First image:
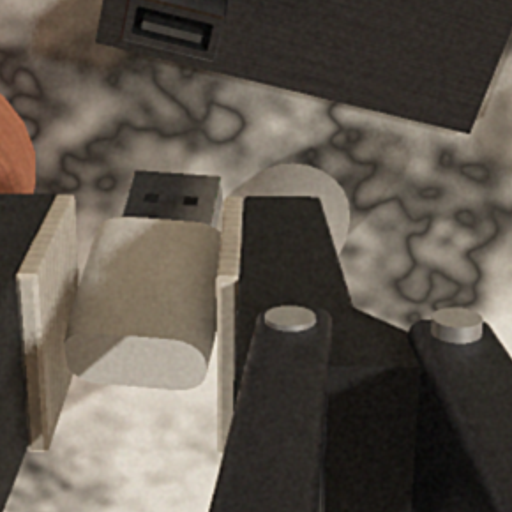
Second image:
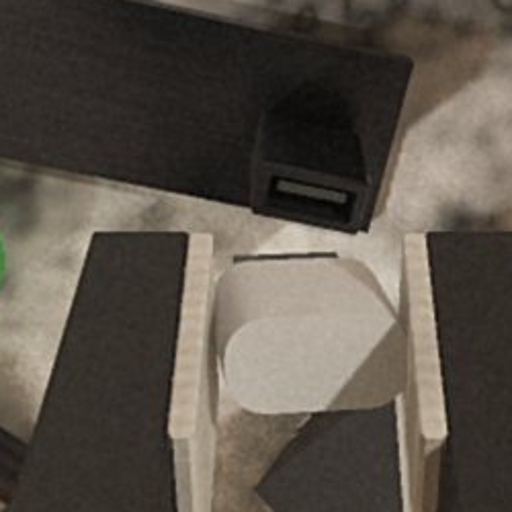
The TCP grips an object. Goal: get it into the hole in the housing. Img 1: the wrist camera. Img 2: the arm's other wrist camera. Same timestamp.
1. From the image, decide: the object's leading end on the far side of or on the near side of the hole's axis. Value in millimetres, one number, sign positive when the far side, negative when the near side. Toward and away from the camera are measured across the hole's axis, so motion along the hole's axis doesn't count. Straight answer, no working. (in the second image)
-6.0

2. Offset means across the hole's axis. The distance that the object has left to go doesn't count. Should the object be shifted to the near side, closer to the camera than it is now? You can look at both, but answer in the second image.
No

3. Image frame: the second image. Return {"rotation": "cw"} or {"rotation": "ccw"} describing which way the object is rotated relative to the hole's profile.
{"rotation": "ccw"}

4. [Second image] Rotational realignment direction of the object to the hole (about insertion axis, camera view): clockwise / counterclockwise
clockwise

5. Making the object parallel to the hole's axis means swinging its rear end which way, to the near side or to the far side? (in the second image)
Far side

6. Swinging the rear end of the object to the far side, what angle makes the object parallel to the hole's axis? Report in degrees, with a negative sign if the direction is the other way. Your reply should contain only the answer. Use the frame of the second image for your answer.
+8.8
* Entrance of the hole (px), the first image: (172, 29)
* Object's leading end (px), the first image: (178, 184)
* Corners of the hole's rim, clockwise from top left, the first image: (136, 5), (214, 24), (207, 52), (130, 33)
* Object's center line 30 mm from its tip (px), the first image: (138, 346)
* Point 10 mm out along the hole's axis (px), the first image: (165, 57)
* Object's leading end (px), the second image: (284, 271)
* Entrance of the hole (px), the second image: (310, 199)
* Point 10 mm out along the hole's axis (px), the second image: (313, 227)
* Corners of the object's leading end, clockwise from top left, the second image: (232, 254), (336, 250), (337, 288), (232, 293)
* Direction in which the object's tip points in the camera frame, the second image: [-0.11, -0.16, 0.98]
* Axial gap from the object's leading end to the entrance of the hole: 37.0 mm
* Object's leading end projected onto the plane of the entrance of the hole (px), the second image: (278, 161)
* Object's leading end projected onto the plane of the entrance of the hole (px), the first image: (201, 62)
